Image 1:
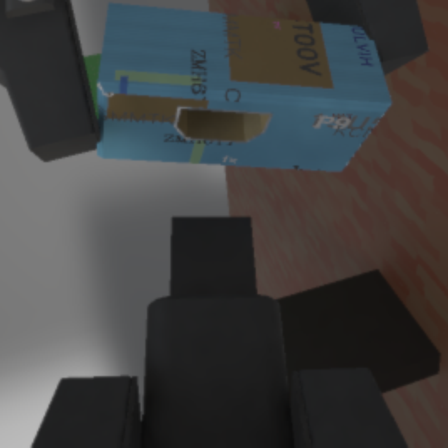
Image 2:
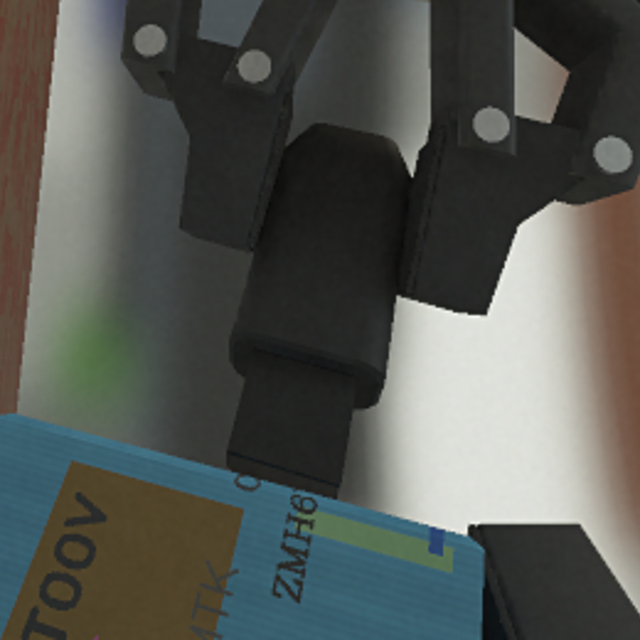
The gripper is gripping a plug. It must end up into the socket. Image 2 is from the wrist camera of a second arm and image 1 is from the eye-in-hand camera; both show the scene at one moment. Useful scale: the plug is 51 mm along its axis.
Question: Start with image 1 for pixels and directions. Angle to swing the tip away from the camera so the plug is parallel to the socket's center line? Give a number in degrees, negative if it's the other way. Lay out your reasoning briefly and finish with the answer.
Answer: If it were straight, the plug would be seen about 68° from end-on
It's seen about 67° from end-on
Its tail end leans 68 - 67 = 1° towards the camera, so its tip points away from the camera
Final answer: -1
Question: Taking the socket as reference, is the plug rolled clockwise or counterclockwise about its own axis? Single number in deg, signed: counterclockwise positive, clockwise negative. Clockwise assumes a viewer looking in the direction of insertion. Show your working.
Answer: Across its tip, its midline runs from (171, 225) to (248, 225)
Matched to the socket, that would run from (171, 223) to (247, 226)
So it's rolled about 7° counterclockwise
Final answer: +7
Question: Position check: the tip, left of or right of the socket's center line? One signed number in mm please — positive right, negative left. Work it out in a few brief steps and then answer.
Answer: Tip at (210, 225), socket at (220, 126)
Gap along the axis ≈ 8.7 mm
Pushed straight in, it lands at (208, 178)
Its miss has a component of 13.9 px left
Scale that way ≈ 5.94 px/mm
Offset = 13.9 / 5.94 = 2.3 mm
Final answer: -2.3
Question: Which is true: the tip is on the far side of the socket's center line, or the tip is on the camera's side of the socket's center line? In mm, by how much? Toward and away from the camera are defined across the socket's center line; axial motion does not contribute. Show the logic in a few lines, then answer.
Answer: Image 1: tip at (210, 225), socket at (220, 126)
Image 2: tip at (280, 481), socket at (260, 506)
Let g be the gap along the axis, d the offset away from image 1's camera, and s the offset to the right in image 1
s ≈ -2.3 mm
In image 1 it looks 16.7 mm out along the axis: 0.85 g + 0.53 d + 0.01 s = 16.7
In image 2 it looks 3.1 mm out along the axis: 0.96 g - 0.29 d + 0.01 s = 3.1
Solving: g = 8.6 mm, d = 17.7 mm
Final answer: Far side, 17.7 mm
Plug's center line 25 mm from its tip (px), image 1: (215, 398)
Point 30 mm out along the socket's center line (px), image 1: (230, 340)
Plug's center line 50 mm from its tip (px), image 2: (348, 155)
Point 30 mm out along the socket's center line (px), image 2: (319, 241)
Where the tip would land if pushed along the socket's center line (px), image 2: (263, 564)
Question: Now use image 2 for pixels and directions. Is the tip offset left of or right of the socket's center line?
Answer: Right
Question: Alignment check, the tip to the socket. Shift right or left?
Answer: Left
